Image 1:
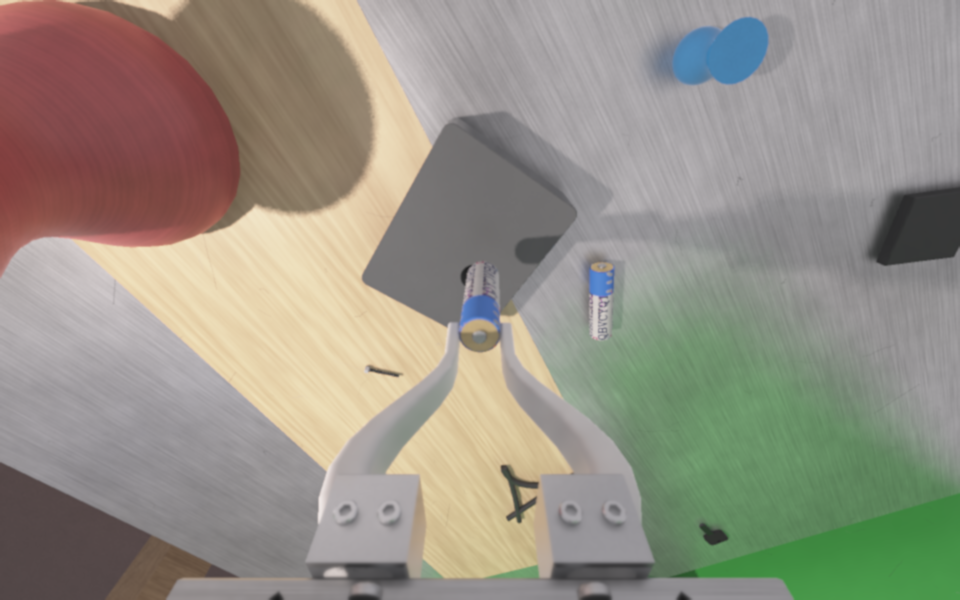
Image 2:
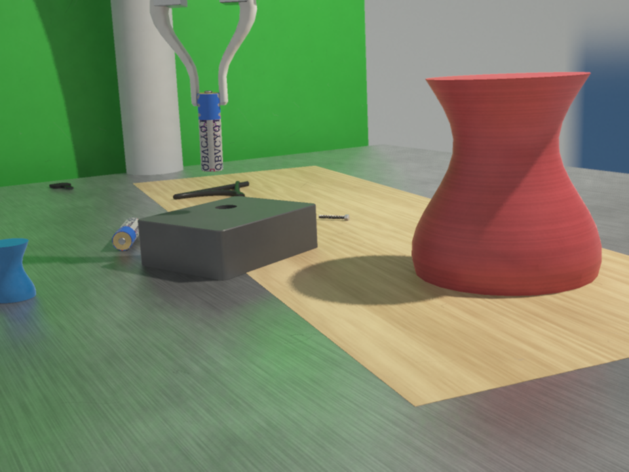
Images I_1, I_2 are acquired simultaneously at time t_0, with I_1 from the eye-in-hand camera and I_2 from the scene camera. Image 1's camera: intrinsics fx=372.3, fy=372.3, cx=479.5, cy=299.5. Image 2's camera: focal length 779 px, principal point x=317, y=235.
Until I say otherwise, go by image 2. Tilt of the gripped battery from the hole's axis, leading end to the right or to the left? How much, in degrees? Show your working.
Leading end at x=212, y=170
50 mm back along its center line: x=208, y=92
If it were straight, that would be at x=206, y=92
The difference has a component of 1.8 px to the right
At about 1.57 px/mm, that's 1.8 / 1.57 = 1.1 mm
Its tail end leans asin(1.1 / 50) = 1° that way, so its leading end points to the left
Final answer: Left, 1 degree
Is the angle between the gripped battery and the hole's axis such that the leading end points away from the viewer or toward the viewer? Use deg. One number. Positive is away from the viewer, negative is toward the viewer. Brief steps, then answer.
If it were straight, the gripped battery would be seen about 82° from end-on
It's seen about 80° from end-on
Its tail end leans 82 - 80 = 2° toward the viewer, so its leading end points away from the viewer
Final answer: 2
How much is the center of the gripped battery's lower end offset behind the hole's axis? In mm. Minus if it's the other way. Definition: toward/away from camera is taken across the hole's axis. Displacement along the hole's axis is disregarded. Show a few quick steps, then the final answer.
Image 2: leading end at x=212, y=170, hole at x=225, y=206
Image 1: leading end at x=483, y=275, hole at x=474, y=277
Let g be the gap along the axis, d the offset away from image 2's camera, and s the offset to the right in image 2
s ≈ -7.3 mm
In image 2 it looks 24.7 mm out along the axis: 0.98 g + 0.18 d = 24.7
In image 1 it looks -0.9 mm out along the axis: 0.45 g + 0.87 d + 0.21 s = -0.9
Solving: g = 27.7 mm, d = -13.6 mm
Final answer: -13.6
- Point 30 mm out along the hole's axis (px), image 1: x=473, y=305
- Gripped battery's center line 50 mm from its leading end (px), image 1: x=479, y=335
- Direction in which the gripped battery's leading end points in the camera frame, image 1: [0.03, -0.46, 0.89]
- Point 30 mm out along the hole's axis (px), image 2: x=222, y=163
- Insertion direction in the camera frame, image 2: [0.04, 0.97, 0.22]
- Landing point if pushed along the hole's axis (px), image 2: x=215, y=211
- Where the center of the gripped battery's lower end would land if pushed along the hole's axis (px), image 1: x=482, y=252
